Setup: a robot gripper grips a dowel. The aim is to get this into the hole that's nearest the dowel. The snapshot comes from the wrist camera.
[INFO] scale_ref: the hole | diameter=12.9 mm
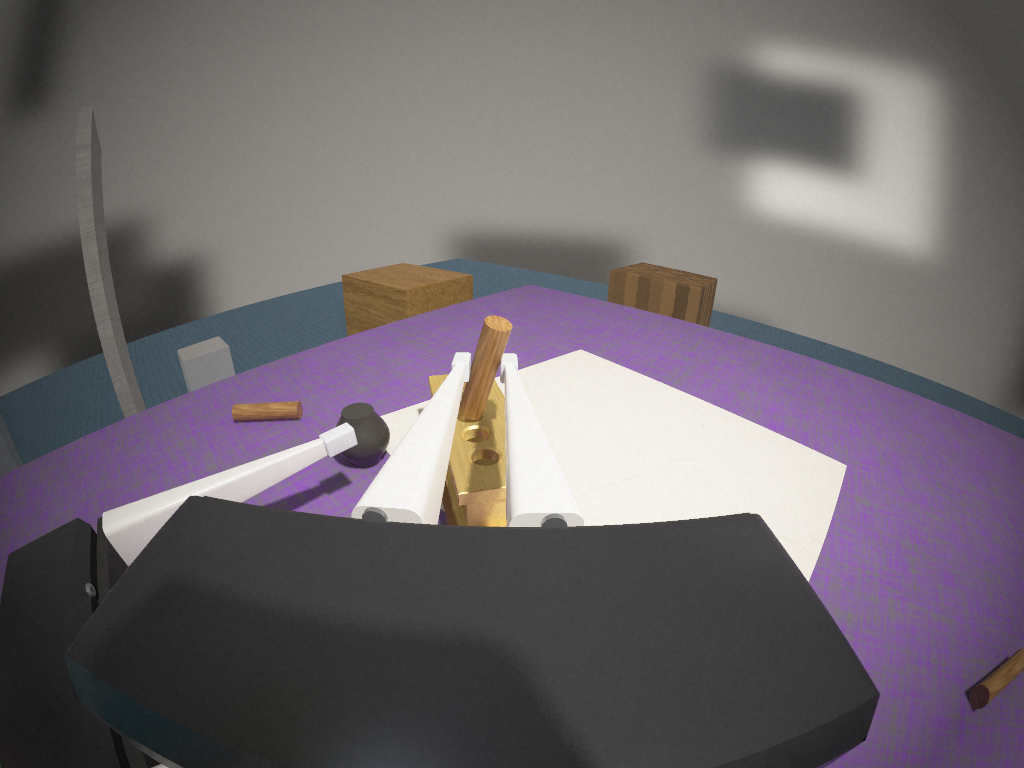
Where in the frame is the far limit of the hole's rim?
(469, 408)
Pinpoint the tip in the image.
(471, 411)
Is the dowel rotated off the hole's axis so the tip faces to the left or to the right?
Left
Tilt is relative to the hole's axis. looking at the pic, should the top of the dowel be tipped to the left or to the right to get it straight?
left
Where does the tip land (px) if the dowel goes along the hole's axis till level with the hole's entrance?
(471, 416)
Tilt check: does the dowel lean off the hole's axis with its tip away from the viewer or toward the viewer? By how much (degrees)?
13° away
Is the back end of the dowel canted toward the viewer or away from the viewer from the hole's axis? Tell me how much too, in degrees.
13° toward
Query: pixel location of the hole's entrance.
(469, 415)
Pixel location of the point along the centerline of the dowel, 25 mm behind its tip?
(482, 374)
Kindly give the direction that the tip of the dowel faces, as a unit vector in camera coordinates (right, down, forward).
[-0.29, 0.76, 0.58]
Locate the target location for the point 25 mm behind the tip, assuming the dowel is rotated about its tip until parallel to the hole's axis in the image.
(470, 367)
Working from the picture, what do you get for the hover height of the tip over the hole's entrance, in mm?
3
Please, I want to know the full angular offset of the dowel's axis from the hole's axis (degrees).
19
